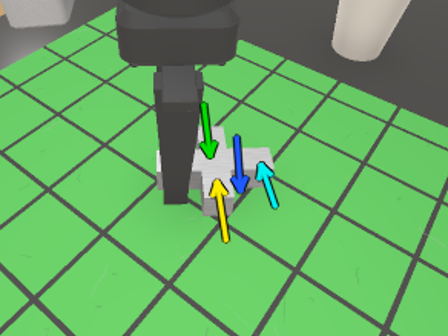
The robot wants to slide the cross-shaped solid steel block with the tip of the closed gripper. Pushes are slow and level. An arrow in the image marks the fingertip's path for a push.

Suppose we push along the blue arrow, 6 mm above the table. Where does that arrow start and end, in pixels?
From [236, 137] to [240, 190]

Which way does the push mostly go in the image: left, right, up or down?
down

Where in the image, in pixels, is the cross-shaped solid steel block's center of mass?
[213, 168]

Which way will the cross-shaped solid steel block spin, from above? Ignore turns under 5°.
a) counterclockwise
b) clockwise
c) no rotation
b
